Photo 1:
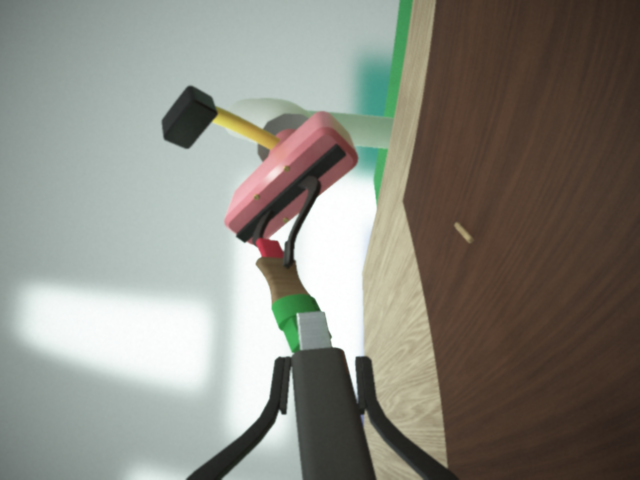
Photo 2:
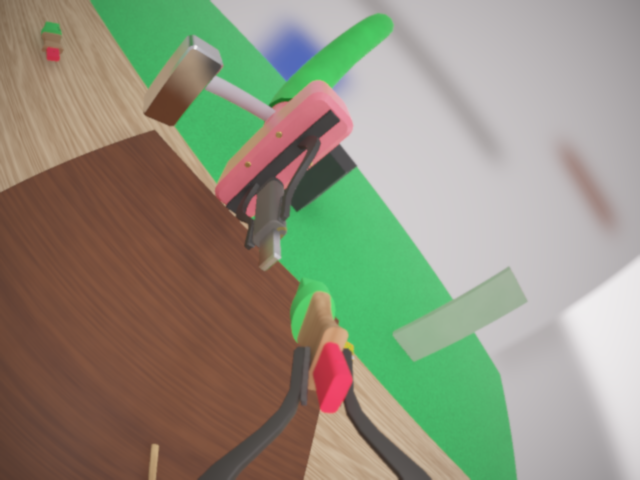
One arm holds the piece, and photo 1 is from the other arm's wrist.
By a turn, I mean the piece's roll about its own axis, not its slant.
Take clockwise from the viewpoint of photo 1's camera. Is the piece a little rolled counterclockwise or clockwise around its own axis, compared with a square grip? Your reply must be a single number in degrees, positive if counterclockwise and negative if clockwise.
18

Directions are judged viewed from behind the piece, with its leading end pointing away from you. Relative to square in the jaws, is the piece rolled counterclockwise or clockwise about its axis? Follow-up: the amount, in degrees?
Clockwise, 18 degrees

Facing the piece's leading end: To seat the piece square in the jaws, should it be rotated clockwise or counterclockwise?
Clockwise

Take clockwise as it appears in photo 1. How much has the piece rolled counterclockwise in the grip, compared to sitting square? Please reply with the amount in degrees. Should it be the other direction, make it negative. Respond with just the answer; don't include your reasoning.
18
